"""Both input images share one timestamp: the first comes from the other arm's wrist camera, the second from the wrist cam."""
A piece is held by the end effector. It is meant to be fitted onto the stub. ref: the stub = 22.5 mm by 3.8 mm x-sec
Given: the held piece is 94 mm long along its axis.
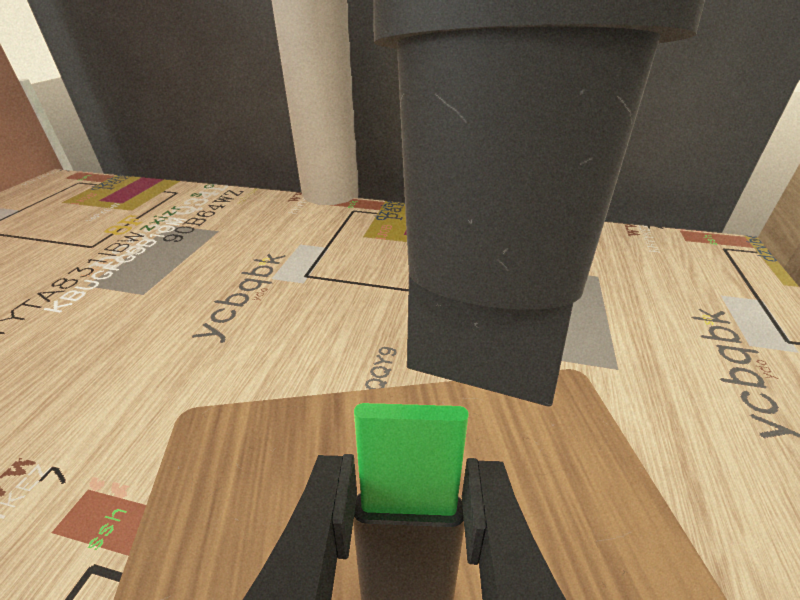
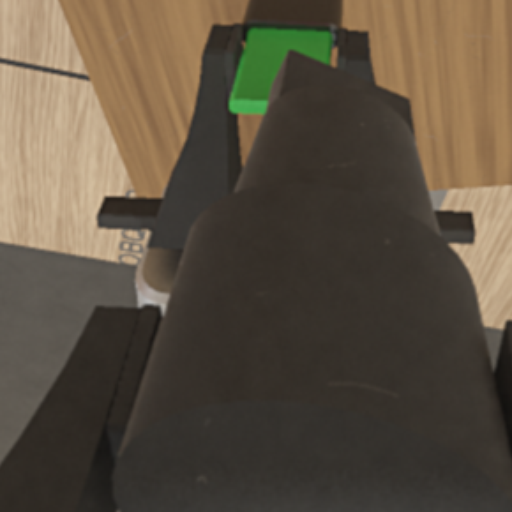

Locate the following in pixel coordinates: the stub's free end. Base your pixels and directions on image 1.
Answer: (411, 411)

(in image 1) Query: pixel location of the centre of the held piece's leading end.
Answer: (480, 373)

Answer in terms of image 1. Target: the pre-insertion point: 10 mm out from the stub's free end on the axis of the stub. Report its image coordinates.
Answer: (411, 373)

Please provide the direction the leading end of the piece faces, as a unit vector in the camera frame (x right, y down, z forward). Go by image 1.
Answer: [-0.01, 0.90, 0.43]

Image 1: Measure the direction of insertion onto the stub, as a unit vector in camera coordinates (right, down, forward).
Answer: [0.00, 0.84, 0.54]

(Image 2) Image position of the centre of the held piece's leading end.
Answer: (341, 93)

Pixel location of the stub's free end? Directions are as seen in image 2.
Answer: (278, 108)

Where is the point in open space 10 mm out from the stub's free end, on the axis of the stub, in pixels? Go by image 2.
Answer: (273, 135)

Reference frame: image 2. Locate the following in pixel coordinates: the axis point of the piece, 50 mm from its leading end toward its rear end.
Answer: (335, 242)

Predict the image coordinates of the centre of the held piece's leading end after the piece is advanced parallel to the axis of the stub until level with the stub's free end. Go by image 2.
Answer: (341, 83)

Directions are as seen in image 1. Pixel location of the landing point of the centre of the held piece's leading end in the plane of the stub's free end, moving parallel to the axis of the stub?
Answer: (479, 386)

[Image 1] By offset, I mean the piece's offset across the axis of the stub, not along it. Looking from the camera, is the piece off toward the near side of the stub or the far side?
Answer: Far side

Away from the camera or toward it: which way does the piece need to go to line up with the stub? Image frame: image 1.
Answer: toward

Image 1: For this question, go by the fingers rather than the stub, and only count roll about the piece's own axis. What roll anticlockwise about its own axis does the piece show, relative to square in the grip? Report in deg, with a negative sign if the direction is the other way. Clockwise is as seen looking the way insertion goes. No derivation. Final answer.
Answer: -22.4

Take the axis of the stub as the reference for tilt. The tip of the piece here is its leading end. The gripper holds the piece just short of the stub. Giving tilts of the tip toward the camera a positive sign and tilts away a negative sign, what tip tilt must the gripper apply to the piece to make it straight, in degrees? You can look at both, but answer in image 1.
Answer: -7.3°

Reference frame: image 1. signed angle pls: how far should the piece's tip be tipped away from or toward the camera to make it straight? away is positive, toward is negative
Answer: +7.3°

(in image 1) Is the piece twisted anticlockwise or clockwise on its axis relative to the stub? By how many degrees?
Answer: Clockwise, 22.5°

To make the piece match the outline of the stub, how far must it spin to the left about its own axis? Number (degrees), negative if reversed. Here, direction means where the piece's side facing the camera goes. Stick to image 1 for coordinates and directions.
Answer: -22.5
